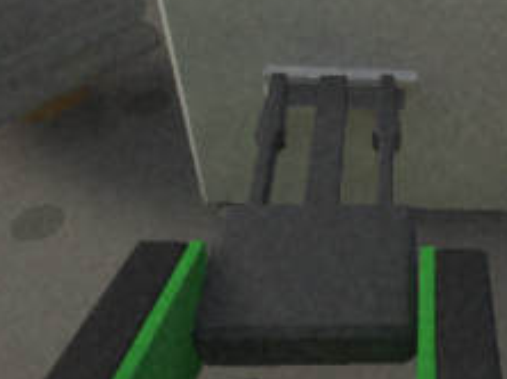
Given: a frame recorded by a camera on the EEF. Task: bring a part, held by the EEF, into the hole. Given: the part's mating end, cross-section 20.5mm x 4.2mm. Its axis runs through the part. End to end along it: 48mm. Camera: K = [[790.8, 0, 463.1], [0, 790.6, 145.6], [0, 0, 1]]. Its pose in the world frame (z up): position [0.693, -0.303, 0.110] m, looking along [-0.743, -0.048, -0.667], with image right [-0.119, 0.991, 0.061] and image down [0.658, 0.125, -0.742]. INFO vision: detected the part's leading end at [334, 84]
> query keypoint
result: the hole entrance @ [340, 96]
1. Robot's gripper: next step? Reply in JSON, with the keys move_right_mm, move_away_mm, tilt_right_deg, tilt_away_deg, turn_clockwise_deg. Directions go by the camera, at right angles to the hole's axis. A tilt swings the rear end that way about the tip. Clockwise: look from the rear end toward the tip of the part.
{"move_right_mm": 1.3, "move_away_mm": 4.6, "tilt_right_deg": -2, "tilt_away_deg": 0, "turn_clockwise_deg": 0}
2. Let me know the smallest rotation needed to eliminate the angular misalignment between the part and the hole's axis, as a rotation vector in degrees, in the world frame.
[0, 0, -2]
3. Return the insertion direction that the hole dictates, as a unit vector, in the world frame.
[-0.99, -0.14, 0.00]
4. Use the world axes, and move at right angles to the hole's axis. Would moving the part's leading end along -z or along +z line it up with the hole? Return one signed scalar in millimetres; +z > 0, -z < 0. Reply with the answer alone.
-4.7
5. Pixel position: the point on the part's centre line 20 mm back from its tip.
[324, 174]
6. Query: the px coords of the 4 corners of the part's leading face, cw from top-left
[272, 72], [394, 74], [394, 96], [274, 94]
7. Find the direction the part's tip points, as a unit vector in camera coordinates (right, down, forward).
[-0.06, -0.67, 0.74]
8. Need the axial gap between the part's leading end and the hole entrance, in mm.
3.0 mm
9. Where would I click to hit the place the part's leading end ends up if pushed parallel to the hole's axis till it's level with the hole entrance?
[336, 72]
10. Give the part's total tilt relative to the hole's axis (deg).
2°
